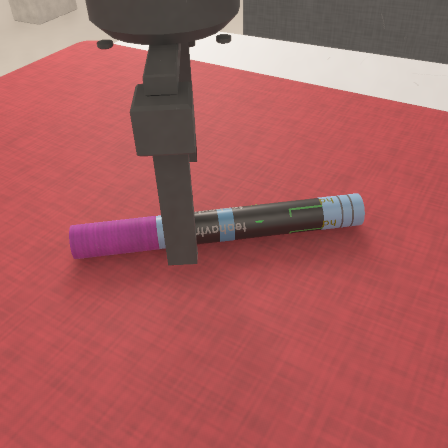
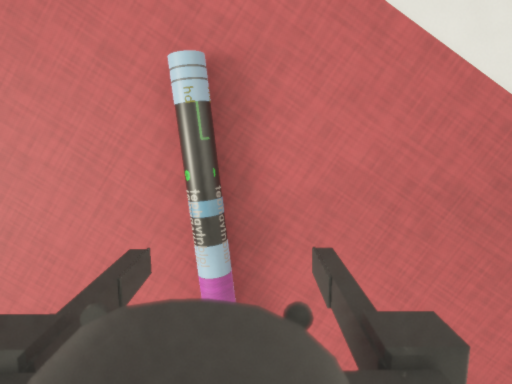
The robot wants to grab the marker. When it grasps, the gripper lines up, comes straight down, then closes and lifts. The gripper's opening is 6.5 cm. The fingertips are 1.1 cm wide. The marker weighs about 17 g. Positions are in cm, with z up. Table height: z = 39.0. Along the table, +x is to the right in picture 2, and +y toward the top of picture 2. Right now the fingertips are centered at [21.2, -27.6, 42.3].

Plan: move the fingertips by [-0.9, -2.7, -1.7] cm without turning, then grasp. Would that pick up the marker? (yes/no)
no

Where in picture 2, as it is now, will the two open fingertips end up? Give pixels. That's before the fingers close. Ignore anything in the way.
[146, 303] and [285, 302]

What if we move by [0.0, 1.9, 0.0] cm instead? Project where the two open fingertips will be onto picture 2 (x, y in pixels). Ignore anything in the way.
[148, 215] and [313, 214]

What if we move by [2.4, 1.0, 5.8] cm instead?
[175, 314] and [464, 312]

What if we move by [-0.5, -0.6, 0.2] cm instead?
[136, 276] and [298, 275]
